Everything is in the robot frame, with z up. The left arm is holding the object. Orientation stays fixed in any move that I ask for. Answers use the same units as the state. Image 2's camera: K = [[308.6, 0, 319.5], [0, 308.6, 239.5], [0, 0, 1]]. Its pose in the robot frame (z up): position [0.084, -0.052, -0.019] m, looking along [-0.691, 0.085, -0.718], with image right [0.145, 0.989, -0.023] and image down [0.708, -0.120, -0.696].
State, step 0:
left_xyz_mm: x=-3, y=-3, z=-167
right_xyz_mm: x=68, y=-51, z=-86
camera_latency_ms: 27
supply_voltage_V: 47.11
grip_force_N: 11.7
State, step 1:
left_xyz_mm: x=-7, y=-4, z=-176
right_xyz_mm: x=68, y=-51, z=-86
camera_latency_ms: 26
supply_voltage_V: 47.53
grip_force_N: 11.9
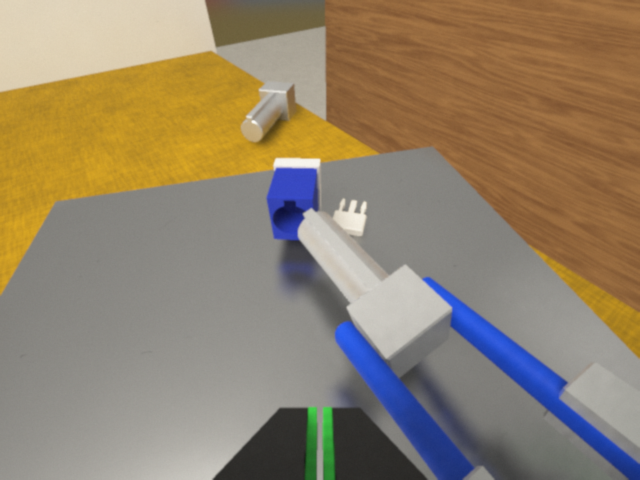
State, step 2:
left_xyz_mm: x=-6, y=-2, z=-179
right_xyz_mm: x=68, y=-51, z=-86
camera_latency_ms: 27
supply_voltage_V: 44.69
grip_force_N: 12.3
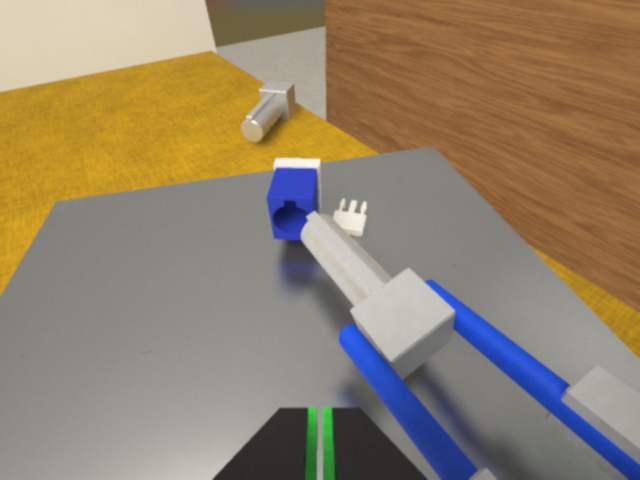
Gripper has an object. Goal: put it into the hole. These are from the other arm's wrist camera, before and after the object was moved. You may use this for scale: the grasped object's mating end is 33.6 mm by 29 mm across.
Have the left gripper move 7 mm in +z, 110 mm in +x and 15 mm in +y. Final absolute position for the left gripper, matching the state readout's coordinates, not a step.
x=104, y=13, z=-172
